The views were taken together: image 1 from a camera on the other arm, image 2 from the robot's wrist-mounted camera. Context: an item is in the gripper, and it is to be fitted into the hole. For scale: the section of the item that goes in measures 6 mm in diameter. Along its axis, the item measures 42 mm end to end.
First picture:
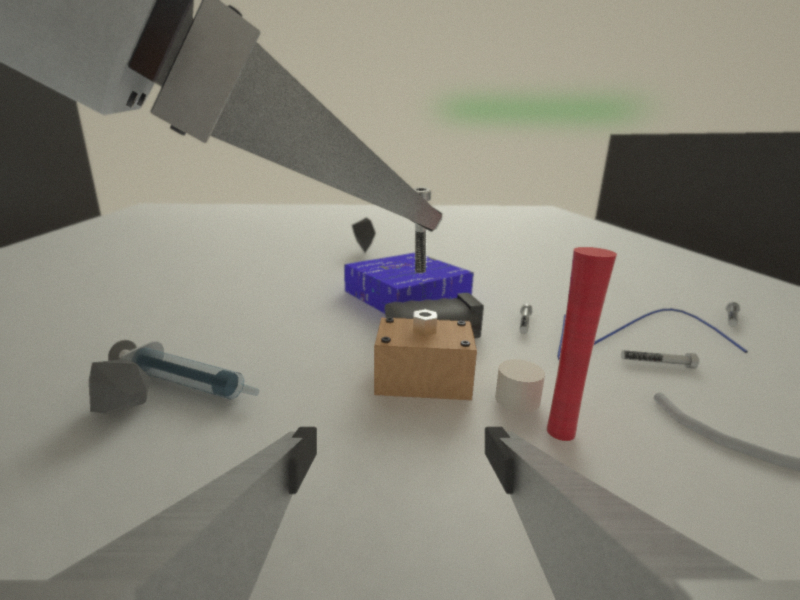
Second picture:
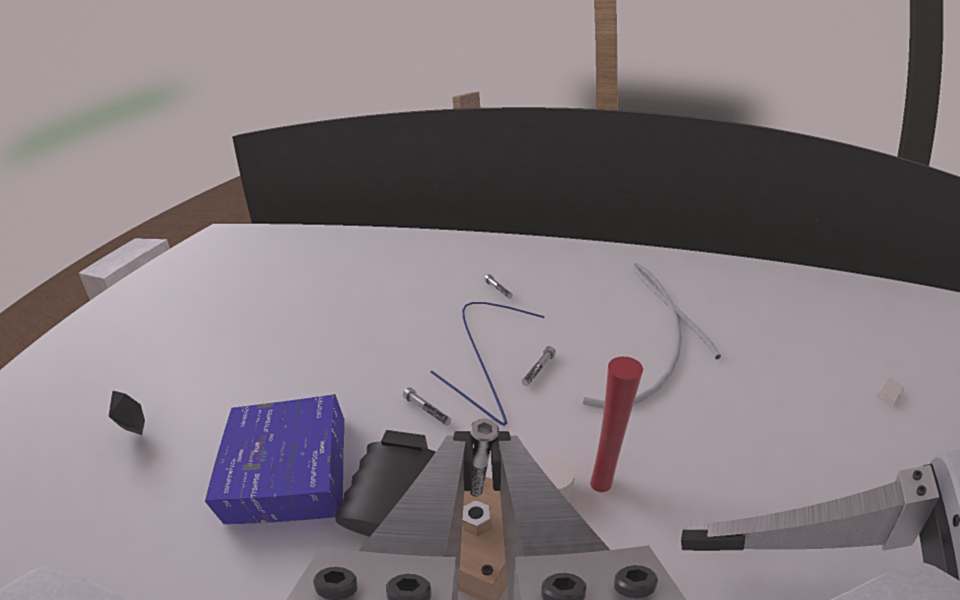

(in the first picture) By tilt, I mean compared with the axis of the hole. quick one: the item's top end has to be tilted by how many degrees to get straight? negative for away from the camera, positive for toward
-10°
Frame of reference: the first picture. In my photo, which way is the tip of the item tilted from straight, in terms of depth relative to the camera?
Away from the camera
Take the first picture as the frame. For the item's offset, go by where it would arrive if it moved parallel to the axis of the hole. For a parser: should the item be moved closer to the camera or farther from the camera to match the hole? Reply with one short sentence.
It should be moved farther from the camera.
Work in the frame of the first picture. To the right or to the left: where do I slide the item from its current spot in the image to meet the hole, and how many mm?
To the right, 3.6 mm
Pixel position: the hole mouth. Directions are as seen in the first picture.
(425, 314)
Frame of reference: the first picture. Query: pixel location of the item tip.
(420, 271)
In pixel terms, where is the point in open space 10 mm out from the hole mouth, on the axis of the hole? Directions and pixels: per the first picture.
(426, 297)
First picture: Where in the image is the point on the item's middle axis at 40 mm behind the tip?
(421, 194)
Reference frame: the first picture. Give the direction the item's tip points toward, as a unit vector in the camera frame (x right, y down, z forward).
[0.02, 0.87, 0.50]
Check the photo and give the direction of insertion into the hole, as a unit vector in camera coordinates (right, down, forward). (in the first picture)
[-0.02, 0.94, 0.35]
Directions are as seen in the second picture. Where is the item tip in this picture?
(475, 490)
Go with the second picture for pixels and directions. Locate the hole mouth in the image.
(475, 512)
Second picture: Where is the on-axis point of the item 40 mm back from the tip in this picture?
(484, 432)
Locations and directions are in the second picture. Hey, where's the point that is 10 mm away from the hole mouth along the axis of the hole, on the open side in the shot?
(474, 500)
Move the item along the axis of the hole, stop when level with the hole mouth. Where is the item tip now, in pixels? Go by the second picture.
(479, 522)
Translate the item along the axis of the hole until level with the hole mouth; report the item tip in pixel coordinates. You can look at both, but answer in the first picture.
(418, 316)
